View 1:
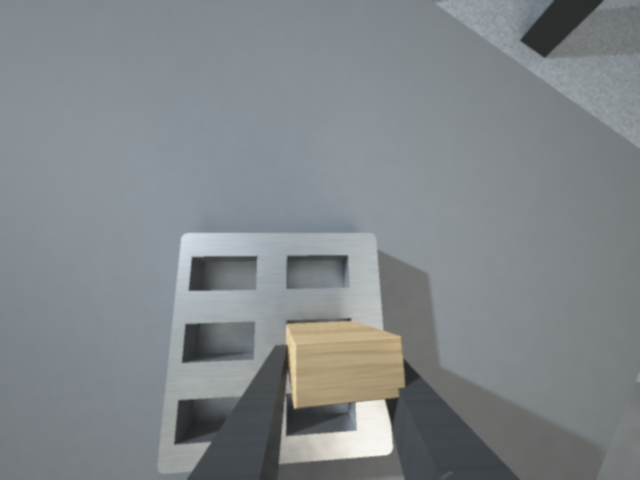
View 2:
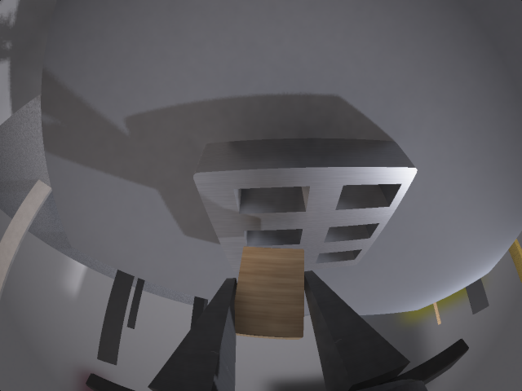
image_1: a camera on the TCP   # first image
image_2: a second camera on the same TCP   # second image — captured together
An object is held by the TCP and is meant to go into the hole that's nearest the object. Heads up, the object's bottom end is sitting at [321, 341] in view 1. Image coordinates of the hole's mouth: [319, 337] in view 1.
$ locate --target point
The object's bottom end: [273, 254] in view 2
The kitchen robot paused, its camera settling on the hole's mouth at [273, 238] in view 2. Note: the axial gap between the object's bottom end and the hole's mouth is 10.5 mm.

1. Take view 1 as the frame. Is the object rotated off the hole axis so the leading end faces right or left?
Left
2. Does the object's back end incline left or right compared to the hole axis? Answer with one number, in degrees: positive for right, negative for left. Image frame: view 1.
5
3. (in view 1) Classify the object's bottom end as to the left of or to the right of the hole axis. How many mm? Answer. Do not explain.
0 mm
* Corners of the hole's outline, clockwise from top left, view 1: [286, 320], [351, 318], [353, 354], [286, 358]
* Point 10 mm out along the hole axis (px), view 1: [321, 341]
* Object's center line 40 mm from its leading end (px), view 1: [347, 366]
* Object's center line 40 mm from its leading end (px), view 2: [267, 328]
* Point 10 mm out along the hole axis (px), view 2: [273, 253]
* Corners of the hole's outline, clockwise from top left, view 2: [243, 230], [302, 228], [299, 244], [246, 245]
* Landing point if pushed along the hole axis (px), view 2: [273, 238]
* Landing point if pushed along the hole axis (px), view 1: [319, 337]
